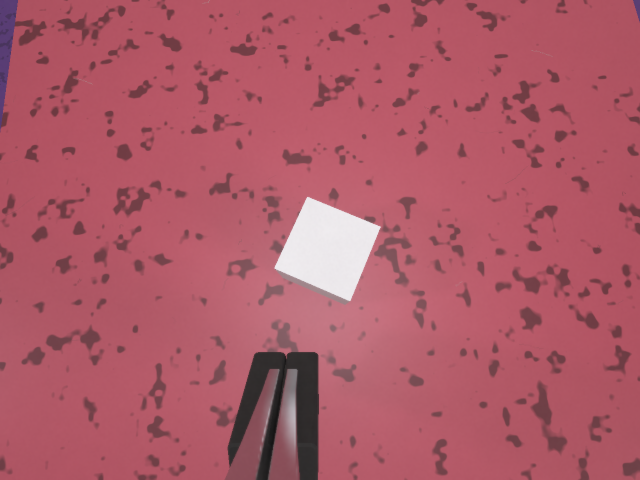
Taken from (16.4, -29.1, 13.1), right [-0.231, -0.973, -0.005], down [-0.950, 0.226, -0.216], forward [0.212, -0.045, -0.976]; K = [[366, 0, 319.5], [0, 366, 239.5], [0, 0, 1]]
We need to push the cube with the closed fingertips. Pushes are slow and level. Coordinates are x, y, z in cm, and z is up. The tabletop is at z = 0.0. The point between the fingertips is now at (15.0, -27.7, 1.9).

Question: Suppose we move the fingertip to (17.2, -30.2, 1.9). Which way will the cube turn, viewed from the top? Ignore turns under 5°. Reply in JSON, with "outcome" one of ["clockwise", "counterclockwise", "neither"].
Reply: {"outcome": "counterclockwise"}
